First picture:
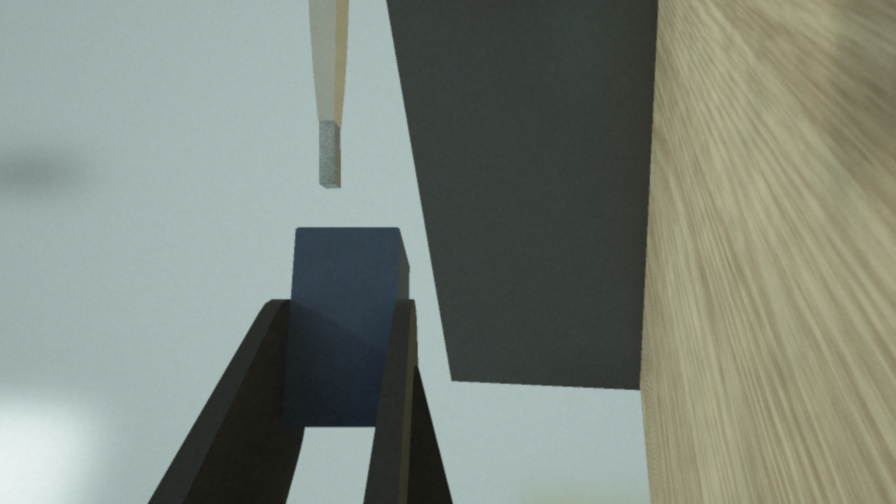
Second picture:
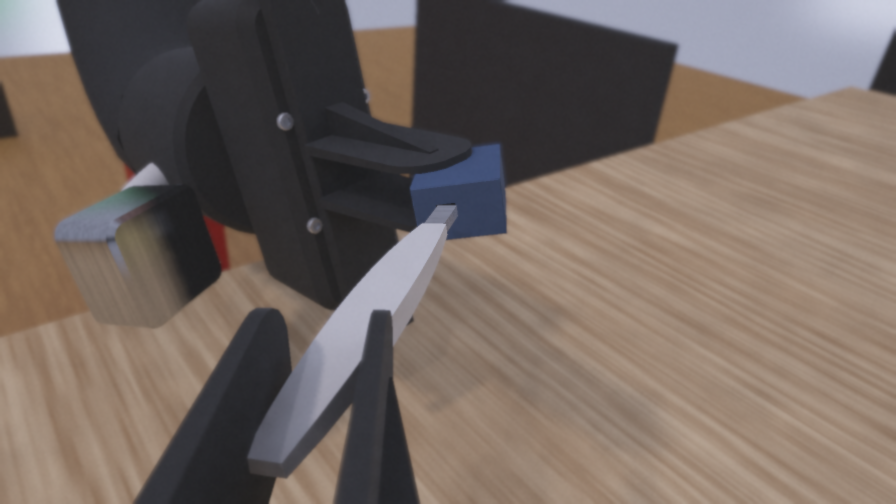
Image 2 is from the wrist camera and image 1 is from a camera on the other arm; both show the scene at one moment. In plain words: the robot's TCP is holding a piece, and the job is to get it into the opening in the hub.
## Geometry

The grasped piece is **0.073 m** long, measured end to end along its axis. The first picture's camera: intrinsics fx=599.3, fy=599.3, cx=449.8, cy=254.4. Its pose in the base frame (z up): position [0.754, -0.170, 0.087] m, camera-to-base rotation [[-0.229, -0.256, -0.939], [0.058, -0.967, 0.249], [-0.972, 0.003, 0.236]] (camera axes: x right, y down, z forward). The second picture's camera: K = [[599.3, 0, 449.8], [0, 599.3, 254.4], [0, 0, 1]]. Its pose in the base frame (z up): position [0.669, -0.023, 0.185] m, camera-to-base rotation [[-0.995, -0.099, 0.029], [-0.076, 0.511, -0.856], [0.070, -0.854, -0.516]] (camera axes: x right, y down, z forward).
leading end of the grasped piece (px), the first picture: [330, 186]
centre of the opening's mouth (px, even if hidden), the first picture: [349, 242]
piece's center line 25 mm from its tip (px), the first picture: [329, 28]
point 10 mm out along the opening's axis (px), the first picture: [351, 179]
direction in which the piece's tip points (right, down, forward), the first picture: [0.02, 1.00, -0.06]
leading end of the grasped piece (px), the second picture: [448, 210]
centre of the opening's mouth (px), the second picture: [446, 209]
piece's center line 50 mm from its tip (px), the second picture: [351, 346]
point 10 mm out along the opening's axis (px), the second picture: [442, 227]
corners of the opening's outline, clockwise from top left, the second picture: [435, 205], [455, 202], [456, 213], [437, 215]
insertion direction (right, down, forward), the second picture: [0.07, -0.46, 0.89]
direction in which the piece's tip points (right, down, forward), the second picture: [0.28, -0.46, 0.85]
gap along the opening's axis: 9 mm
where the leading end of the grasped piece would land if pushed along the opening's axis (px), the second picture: [451, 194]
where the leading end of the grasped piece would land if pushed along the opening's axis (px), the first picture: [326, 245]
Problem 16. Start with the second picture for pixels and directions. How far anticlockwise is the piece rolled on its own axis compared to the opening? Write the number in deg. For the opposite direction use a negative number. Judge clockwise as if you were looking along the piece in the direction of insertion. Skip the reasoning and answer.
-3
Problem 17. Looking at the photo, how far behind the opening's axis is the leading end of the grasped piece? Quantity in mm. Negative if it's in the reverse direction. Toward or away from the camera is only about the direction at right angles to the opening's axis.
-4
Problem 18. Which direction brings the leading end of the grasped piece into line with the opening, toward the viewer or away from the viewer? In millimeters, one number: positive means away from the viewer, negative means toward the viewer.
+4
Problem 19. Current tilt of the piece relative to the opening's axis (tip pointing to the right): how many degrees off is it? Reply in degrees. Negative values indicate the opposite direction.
+12
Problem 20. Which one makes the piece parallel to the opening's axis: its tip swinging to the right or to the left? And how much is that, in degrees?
left, 12°
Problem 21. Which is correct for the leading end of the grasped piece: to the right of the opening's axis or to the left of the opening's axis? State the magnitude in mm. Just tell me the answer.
0 mm
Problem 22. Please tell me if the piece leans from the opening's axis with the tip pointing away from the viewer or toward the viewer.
toward
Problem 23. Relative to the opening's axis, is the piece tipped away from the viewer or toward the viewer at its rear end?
away
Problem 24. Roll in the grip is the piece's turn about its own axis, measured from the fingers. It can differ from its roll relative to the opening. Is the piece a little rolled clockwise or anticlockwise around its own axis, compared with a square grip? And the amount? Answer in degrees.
anticlockwise, 9°
